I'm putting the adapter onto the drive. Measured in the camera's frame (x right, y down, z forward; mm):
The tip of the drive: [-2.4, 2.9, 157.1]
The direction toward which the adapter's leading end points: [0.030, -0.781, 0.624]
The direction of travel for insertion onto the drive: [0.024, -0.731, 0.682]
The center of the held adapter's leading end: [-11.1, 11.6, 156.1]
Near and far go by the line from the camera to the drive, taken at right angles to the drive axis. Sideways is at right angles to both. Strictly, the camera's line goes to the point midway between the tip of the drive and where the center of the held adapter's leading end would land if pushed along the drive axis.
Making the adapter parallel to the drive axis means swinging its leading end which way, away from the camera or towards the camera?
away
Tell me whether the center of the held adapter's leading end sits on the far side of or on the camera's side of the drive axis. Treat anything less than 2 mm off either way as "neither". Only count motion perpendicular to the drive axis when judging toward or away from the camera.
far side
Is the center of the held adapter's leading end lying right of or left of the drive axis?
left
